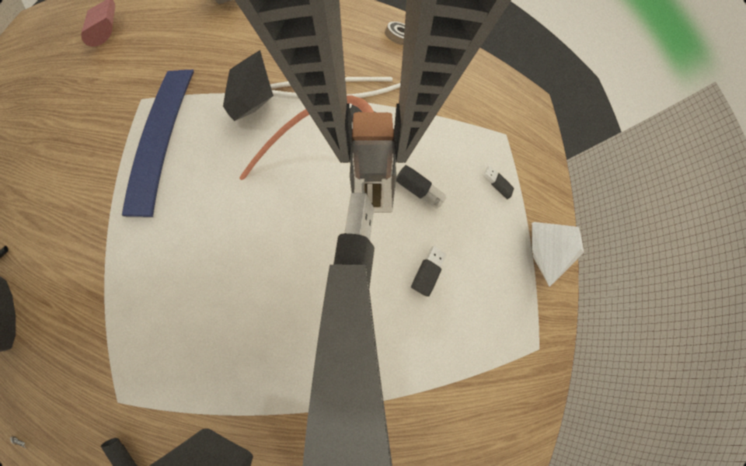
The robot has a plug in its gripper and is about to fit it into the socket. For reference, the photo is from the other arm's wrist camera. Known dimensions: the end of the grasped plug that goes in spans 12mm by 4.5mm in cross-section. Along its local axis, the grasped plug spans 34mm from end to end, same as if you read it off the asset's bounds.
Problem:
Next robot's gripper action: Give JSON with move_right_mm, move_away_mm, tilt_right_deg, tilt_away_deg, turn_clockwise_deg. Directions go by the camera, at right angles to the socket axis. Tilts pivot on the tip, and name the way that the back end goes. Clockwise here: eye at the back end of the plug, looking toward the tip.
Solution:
{"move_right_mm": 2.8, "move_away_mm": -0.1, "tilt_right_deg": 7, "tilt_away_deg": -12, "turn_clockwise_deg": 10}

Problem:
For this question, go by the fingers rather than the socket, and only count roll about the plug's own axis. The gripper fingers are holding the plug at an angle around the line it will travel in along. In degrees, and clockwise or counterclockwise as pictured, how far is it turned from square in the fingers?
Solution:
11 degrees, counterclockwise

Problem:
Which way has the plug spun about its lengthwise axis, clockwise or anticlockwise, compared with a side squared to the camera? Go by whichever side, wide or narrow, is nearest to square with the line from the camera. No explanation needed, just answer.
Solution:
anticlockwise
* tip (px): (363, 201)
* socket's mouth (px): (373, 195)
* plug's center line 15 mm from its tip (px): (356, 251)
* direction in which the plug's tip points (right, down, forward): [0.12, -0.96, 0.26]
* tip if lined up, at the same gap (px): (373, 200)
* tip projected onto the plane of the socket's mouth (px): (363, 196)
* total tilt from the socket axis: 14°
